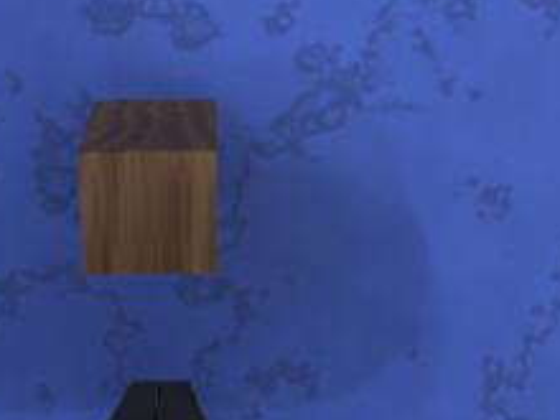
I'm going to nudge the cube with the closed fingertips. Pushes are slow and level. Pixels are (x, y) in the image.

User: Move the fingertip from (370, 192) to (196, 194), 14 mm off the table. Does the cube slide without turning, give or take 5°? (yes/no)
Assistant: yes

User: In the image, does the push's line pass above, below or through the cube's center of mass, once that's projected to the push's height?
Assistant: Through it

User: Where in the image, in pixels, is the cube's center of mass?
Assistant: (152, 182)

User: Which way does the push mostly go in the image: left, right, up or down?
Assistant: left
